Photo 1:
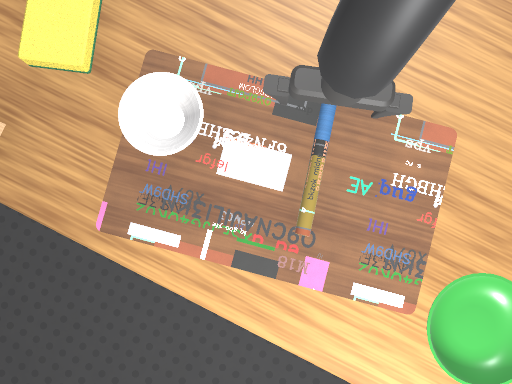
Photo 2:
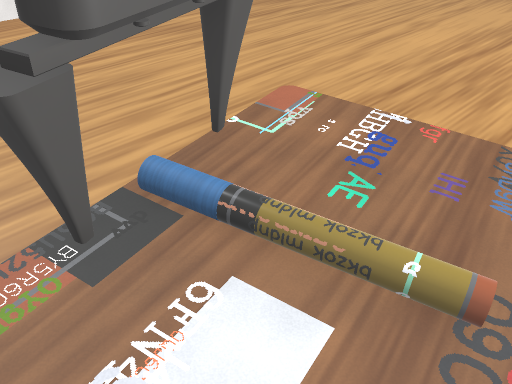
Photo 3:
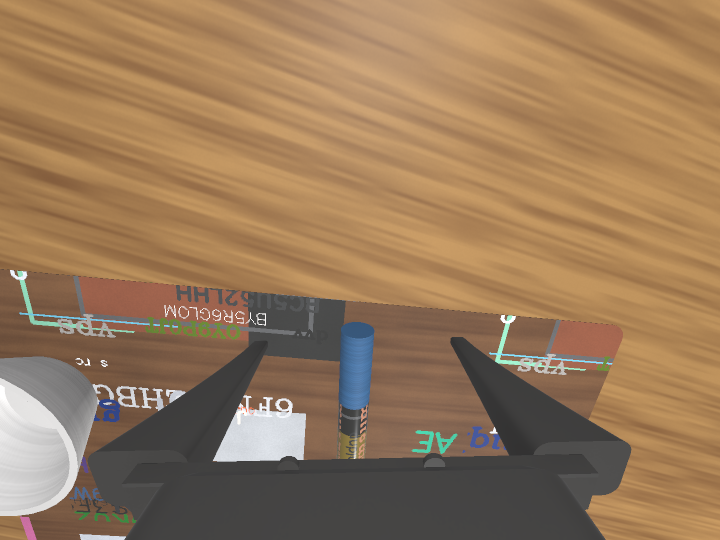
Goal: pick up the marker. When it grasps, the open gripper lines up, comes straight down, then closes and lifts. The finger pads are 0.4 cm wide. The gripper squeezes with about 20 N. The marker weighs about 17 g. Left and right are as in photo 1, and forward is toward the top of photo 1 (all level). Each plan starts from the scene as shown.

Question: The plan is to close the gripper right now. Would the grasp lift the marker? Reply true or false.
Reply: true

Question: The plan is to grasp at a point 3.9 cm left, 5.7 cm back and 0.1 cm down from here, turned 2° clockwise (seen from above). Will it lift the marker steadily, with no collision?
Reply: Yes.

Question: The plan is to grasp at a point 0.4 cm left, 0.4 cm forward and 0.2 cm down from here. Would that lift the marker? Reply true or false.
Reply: true

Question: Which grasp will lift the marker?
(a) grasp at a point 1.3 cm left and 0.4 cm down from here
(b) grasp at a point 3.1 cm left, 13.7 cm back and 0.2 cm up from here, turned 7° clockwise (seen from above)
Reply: (a)

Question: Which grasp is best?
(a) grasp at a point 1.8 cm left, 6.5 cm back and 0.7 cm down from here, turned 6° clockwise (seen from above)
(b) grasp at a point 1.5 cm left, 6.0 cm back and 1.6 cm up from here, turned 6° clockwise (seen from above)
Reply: (a)

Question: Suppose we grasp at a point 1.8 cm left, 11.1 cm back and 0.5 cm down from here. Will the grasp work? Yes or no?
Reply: Yes
